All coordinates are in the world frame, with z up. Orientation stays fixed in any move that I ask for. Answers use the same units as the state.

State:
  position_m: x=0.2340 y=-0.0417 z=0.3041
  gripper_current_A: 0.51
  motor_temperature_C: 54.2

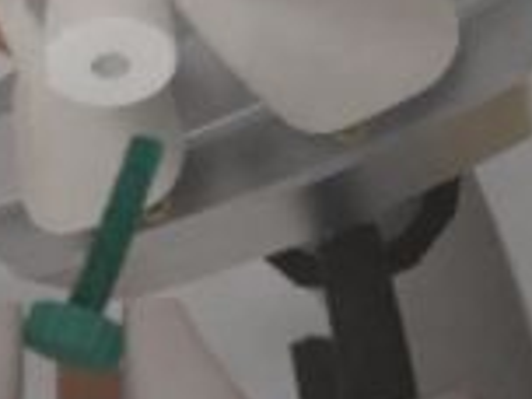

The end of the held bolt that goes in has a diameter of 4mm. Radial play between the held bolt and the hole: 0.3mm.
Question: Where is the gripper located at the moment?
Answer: x=0.2340 y=-0.0417 z=0.3041
